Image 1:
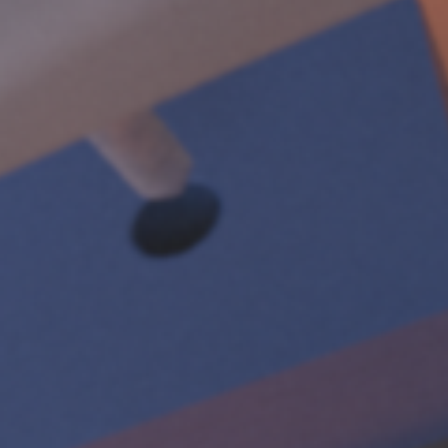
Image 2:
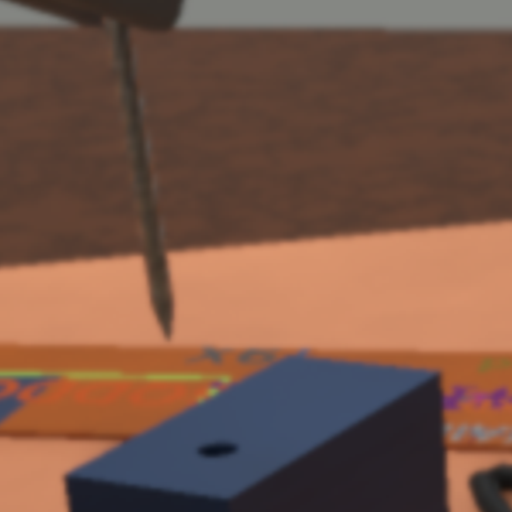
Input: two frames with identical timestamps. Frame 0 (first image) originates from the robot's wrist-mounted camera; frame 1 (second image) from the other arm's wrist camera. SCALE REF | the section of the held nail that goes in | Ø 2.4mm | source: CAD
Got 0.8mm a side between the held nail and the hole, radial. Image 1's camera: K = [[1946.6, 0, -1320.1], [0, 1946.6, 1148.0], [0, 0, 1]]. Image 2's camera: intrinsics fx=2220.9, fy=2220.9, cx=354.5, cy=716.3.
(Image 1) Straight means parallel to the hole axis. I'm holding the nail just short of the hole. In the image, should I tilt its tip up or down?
Down
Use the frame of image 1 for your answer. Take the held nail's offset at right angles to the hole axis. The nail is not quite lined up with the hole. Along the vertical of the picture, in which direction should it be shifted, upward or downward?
Upward
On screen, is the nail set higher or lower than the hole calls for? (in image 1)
lower
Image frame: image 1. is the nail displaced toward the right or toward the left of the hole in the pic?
toward the right
